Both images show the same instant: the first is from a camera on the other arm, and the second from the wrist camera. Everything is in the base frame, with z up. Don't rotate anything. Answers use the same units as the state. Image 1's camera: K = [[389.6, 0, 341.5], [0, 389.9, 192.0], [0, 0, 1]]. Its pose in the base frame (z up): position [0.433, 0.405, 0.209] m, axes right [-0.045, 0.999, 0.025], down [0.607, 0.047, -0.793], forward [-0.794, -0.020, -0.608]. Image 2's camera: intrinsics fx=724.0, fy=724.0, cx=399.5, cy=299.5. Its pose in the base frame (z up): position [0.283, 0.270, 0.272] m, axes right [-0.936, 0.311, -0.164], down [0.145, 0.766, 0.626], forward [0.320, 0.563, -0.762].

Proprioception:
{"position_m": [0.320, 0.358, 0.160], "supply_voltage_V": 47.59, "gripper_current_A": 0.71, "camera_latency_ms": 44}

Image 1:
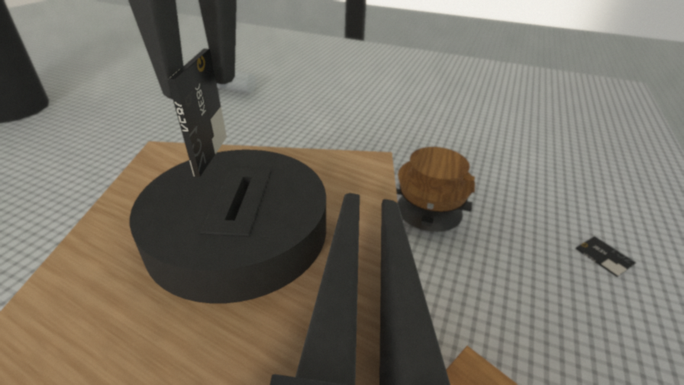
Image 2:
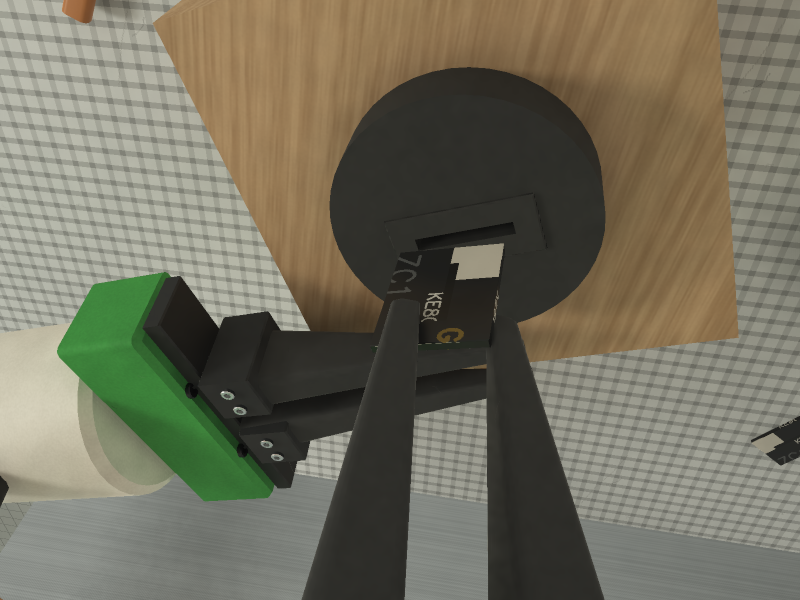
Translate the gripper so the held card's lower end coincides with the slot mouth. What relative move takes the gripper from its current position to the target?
[0.001, 0.007, -0.017]
